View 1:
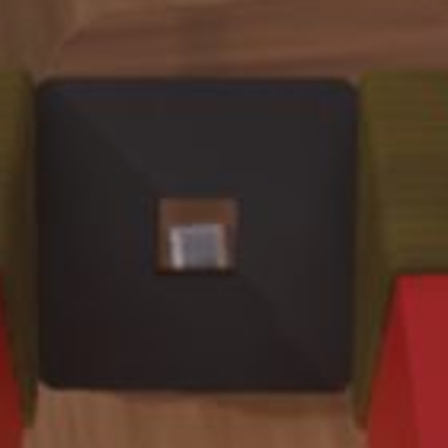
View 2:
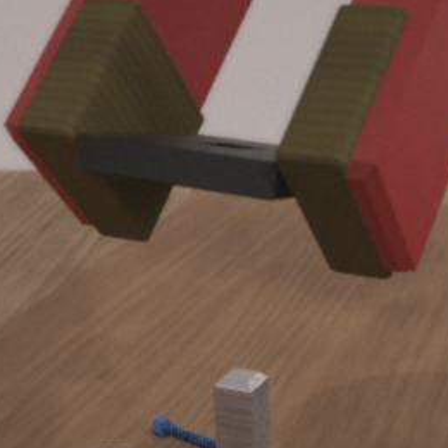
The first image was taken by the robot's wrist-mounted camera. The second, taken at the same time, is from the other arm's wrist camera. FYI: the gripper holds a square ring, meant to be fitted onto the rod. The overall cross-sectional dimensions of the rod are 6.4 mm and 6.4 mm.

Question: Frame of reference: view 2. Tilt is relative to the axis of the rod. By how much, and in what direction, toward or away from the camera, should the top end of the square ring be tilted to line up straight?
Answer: 8° toward the camera
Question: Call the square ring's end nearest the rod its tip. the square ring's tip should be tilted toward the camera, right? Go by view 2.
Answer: no
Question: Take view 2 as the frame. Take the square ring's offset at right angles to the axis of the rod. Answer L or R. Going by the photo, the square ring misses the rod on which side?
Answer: L
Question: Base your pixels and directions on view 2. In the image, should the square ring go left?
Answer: No
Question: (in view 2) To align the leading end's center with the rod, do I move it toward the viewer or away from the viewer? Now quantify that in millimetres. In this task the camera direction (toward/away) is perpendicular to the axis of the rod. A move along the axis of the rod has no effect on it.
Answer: Away, 2.3 mm
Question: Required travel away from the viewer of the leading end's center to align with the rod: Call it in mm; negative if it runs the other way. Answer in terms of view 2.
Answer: 2.3
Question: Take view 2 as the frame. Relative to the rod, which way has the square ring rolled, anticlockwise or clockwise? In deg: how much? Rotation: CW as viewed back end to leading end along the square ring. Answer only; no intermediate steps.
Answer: Clockwise, 5°
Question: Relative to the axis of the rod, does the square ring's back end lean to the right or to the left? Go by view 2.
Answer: Right
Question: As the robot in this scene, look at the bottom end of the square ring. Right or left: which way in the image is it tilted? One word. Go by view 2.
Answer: left
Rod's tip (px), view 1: (198, 252)
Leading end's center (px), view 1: (196, 230)
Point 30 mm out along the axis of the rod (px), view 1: (199, 256)
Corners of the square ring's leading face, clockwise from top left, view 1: (41, 76), (353, 76), (346, 379), (47, 376)
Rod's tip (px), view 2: (241, 374)
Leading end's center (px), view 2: (227, 180)
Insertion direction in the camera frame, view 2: [0.01, 0.89, 0.46]
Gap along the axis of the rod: 30.5 mm
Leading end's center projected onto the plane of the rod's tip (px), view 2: (234, 380)
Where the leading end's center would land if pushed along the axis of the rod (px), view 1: (196, 231)
